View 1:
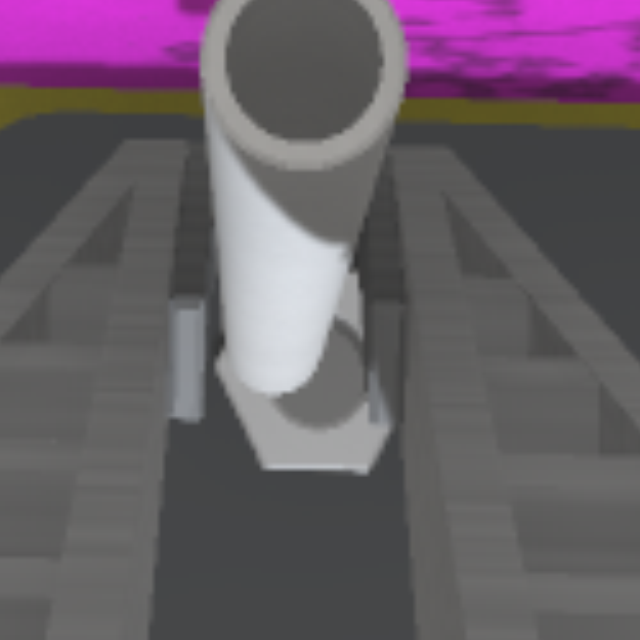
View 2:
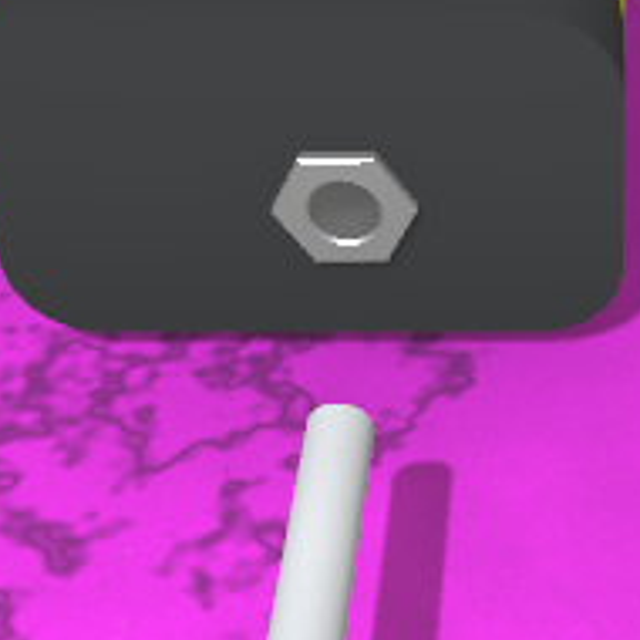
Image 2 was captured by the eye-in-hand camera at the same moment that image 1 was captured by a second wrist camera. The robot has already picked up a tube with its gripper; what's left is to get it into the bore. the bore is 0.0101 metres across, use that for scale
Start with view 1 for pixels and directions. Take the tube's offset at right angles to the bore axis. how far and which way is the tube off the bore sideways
5 mm left

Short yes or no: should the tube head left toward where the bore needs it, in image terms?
No

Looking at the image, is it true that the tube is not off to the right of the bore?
Yes

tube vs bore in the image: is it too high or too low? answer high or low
low
